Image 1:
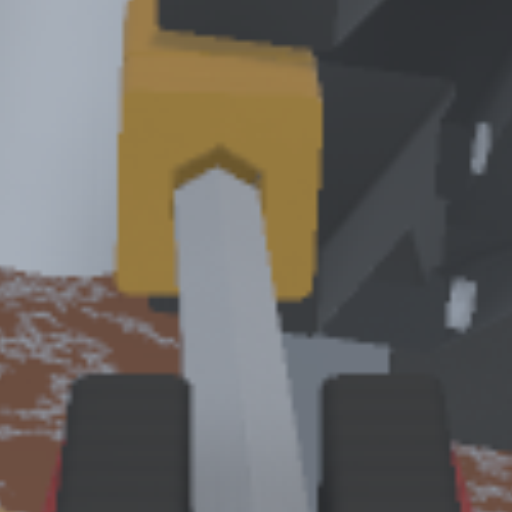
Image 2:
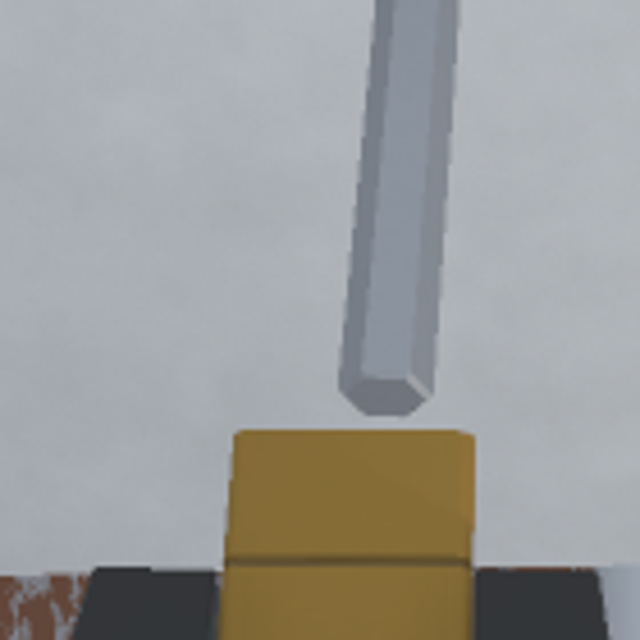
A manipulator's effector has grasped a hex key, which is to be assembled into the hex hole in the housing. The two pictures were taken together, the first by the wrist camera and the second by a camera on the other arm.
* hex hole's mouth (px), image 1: (218, 196)
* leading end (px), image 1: (216, 211)
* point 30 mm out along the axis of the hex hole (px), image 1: (228, 376)
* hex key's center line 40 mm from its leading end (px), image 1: (242, 456)
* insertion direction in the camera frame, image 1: [-0.03, -0.44, 0.90]
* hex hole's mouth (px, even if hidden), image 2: (357, 486)
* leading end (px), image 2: (385, 397)
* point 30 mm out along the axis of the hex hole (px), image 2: (374, 119)
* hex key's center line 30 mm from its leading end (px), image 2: (414, 47)
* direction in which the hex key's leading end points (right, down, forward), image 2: [-0.04, 0.81, -0.58]
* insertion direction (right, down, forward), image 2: [0.00, 0.80, -0.59]
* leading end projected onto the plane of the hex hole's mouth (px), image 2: (381, 489)
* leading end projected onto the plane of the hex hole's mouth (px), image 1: (214, 176)
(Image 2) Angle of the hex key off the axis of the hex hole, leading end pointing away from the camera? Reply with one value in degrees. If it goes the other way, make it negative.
0.9
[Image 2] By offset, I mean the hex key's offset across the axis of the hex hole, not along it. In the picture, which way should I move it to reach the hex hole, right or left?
left
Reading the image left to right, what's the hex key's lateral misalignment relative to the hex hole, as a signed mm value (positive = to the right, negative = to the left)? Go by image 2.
+1.5 mm
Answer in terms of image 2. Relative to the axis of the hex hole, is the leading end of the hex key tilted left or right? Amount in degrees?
left, 2.2°
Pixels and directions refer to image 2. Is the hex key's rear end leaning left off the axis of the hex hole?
no
